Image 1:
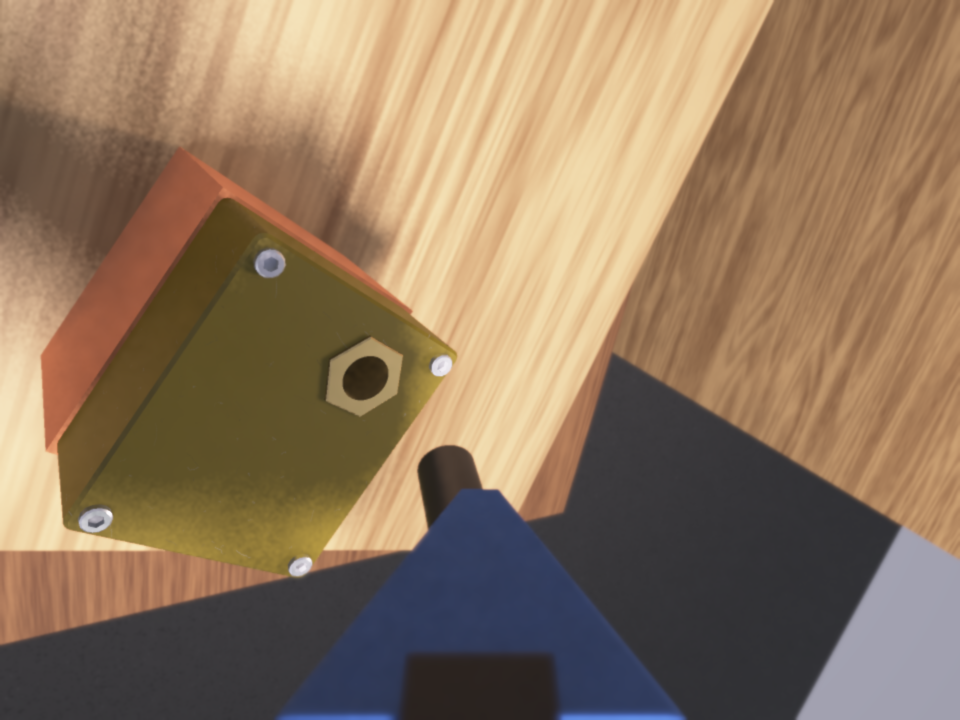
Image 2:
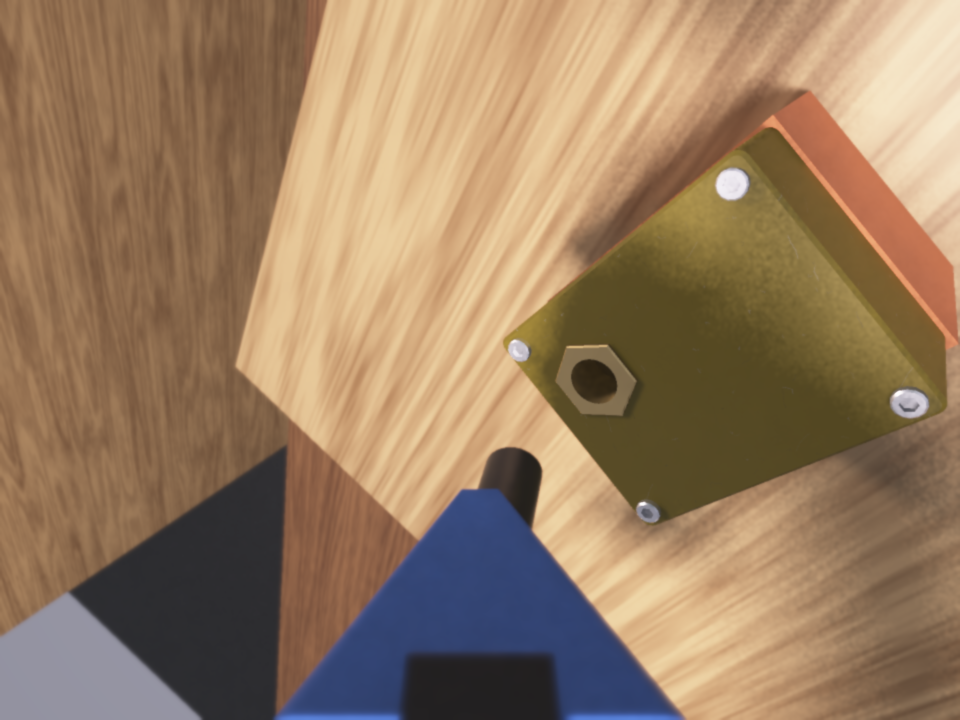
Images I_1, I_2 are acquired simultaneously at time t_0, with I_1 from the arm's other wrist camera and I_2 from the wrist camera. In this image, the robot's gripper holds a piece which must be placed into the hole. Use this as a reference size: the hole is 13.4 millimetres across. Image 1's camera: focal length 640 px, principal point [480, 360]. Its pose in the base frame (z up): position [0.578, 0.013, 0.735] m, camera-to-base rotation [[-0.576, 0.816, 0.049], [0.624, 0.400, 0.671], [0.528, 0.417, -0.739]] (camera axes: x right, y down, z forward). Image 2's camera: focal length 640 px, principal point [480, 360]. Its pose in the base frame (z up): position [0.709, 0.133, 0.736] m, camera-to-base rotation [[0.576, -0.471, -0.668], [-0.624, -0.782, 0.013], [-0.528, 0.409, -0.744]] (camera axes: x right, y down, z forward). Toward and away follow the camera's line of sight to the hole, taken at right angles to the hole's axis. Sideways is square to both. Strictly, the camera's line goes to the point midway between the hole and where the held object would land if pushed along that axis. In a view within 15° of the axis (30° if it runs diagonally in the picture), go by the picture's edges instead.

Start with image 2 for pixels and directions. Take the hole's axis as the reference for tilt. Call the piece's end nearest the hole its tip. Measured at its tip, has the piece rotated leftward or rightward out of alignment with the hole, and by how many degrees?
Leftward, 17°
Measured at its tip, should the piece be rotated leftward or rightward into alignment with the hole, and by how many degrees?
Rightward, 17°
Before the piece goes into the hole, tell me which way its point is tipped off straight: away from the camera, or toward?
Away
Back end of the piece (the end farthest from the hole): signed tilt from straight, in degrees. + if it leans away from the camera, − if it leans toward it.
-11°
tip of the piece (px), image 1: [446, 468]
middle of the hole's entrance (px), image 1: [365, 378]
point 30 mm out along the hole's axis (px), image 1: [416, 434]
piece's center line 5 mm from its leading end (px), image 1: [449, 483]
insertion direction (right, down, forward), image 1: [-0.53, -0.42, 0.74]
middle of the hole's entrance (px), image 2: [593, 381]
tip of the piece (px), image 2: [513, 470]
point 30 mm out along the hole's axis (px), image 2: [543, 437]
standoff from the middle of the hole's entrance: 44.5 mm
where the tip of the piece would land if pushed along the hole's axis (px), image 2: [594, 382]
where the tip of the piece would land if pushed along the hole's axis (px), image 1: [365, 378]
